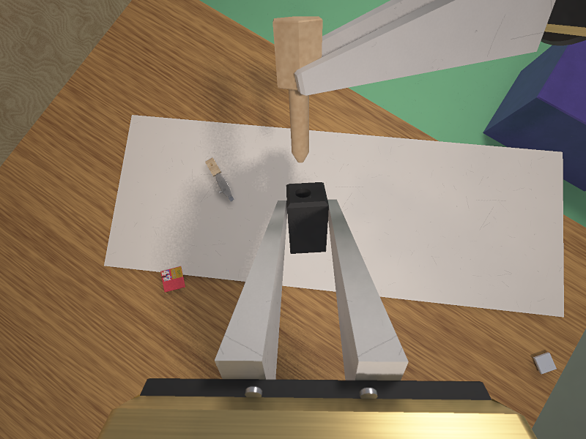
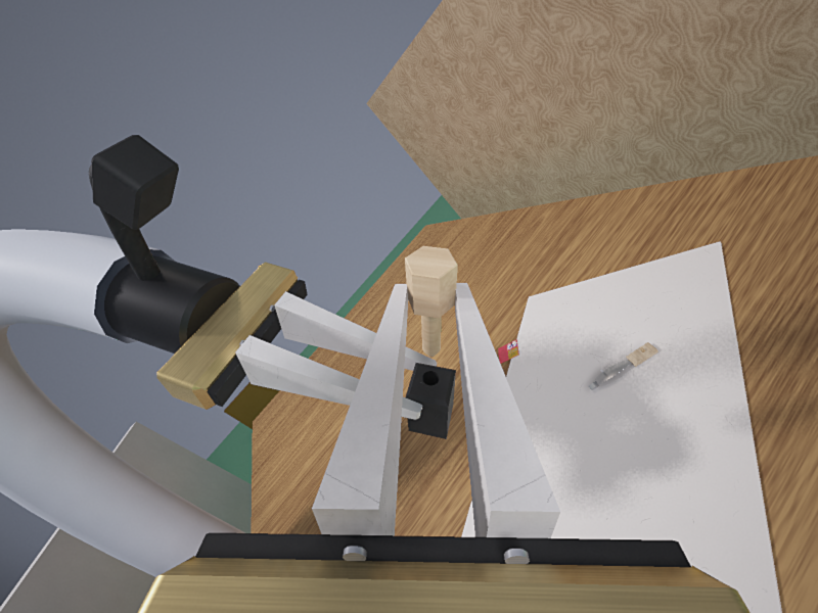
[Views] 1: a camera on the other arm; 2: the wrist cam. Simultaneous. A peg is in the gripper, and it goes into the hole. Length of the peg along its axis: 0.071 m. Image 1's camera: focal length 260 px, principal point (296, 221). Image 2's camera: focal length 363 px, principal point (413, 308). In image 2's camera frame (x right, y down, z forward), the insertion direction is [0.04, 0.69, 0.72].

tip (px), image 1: (300, 161)
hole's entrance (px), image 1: (302, 192)
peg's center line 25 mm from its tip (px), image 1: (299, 121)
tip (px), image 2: (431, 354)
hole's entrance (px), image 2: (430, 378)
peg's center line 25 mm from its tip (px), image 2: (431, 326)
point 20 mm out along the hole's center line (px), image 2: (430, 359)
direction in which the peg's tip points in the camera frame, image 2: [0.04, 0.69, 0.72]
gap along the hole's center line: 24.1 mm
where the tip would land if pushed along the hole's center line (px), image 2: (431, 376)
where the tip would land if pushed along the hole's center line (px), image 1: (301, 192)
